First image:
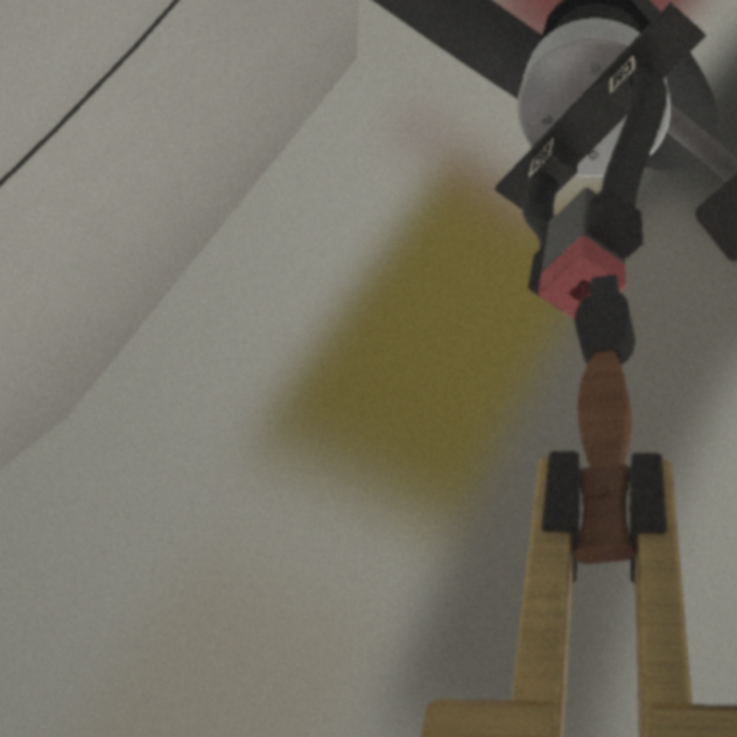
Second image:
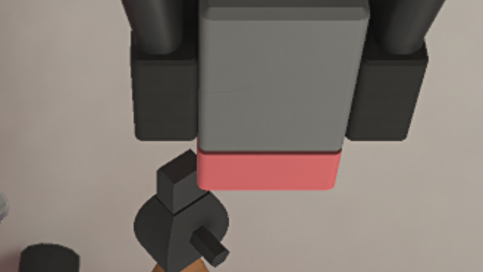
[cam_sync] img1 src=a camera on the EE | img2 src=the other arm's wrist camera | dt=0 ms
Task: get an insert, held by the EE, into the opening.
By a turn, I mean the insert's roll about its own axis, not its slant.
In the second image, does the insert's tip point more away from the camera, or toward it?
Toward

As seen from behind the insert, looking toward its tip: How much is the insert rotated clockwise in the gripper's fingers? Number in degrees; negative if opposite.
-10.6
